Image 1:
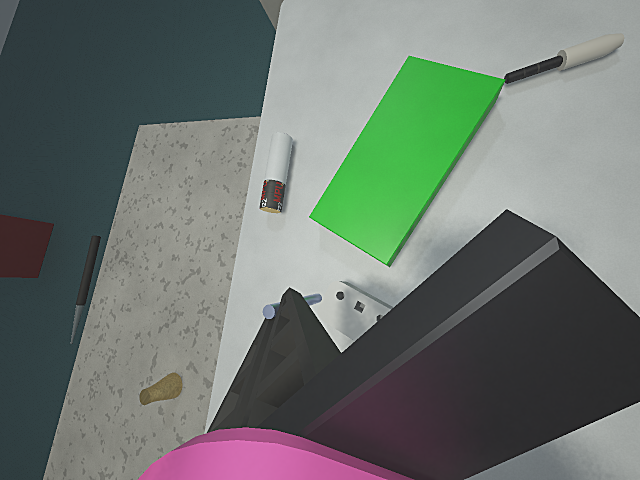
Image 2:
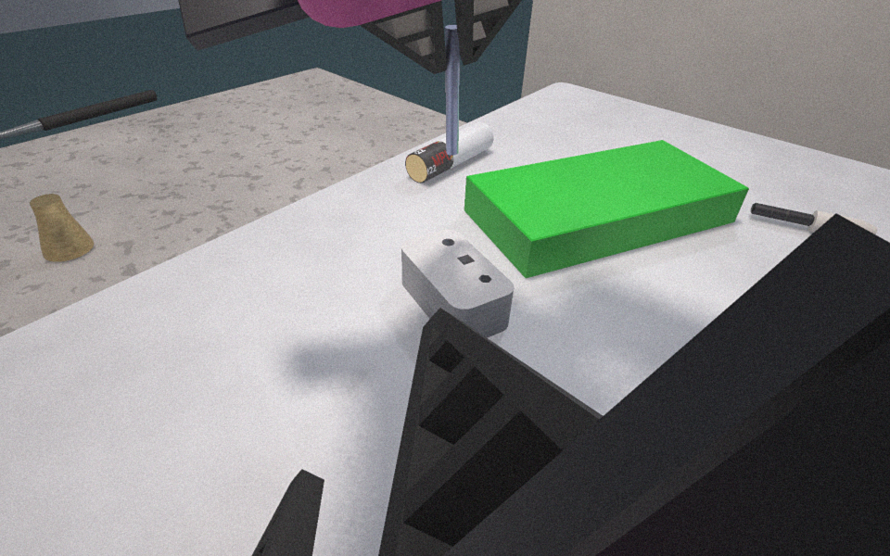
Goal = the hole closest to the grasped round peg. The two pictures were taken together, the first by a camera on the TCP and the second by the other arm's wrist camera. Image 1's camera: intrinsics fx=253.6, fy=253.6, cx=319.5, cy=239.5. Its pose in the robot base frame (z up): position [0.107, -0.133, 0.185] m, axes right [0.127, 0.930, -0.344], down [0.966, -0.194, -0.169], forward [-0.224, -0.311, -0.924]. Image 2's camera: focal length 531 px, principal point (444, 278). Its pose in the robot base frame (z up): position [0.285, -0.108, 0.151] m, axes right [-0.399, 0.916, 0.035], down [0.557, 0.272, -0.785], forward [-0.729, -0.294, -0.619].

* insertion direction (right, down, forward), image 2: [-0.03, 0.78, 0.62]
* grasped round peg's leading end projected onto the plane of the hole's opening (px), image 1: (340, 295)
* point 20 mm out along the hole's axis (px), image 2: (450, 202)

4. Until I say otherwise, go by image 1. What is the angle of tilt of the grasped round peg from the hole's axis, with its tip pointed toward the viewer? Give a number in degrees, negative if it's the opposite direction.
1.3

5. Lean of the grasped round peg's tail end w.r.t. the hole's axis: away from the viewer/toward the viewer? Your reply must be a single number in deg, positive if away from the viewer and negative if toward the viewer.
1.3
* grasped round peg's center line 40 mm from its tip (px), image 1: (277, 309)
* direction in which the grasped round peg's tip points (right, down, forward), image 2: [0.01, 0.76, 0.65]
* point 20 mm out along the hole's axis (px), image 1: (331, 296)
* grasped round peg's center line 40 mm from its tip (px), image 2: (452, 44)
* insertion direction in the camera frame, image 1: [0.34, 0.17, 0.92]
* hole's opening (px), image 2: (448, 242)
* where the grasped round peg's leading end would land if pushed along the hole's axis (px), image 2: (448, 241)
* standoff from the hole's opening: 42 mm
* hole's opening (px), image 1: (340, 295)

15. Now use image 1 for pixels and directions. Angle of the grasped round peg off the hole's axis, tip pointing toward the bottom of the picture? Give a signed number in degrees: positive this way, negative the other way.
-3.3
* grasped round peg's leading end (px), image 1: (317, 298)
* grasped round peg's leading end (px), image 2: (452, 152)
